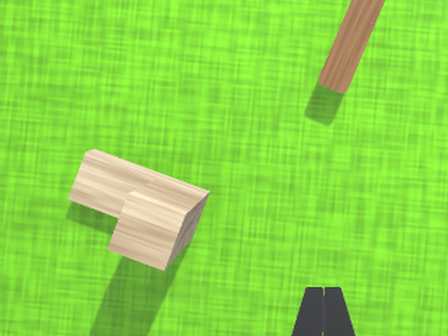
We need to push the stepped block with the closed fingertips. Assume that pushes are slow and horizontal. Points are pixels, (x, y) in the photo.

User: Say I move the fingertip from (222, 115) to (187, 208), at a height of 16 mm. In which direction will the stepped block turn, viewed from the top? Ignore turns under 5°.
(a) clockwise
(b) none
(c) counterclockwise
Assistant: a
